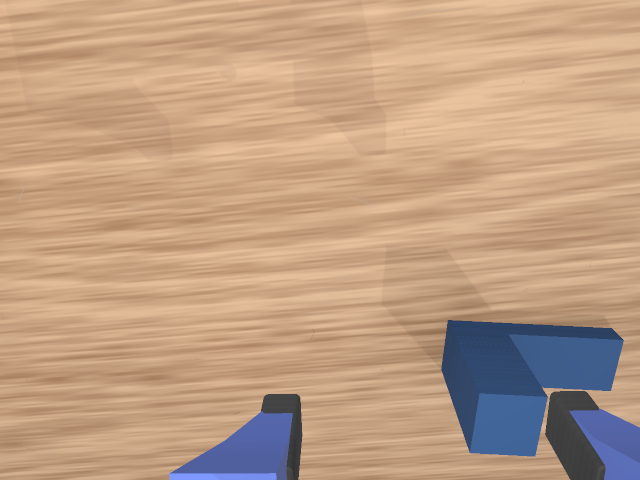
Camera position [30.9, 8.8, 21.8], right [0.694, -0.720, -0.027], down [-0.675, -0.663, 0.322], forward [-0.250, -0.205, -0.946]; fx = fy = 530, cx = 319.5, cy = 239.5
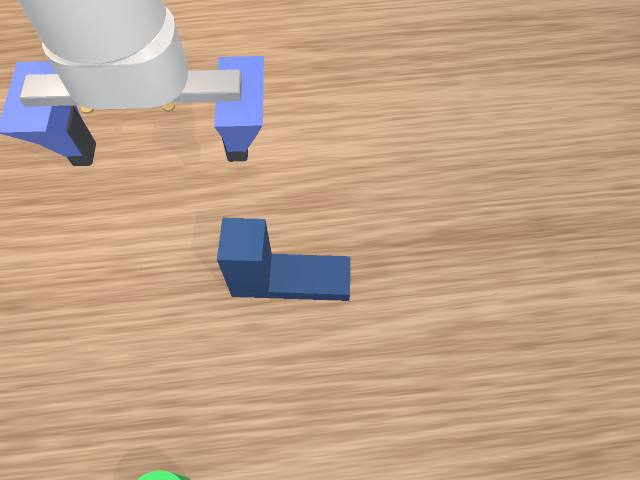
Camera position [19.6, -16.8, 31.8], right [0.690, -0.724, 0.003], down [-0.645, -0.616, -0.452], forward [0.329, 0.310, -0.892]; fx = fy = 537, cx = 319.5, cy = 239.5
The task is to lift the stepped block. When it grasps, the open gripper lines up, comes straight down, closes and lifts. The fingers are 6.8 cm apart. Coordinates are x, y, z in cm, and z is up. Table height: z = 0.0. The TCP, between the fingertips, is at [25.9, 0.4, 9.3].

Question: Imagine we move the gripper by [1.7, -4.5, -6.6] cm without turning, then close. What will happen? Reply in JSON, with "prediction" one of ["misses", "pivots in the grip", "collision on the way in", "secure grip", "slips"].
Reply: {"prediction": "secure grip"}

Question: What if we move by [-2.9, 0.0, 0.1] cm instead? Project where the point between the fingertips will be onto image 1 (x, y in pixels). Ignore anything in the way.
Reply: [348, 476]

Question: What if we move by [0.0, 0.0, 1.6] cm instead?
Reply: [433, 456]

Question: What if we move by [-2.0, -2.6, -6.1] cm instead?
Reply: [407, 386]
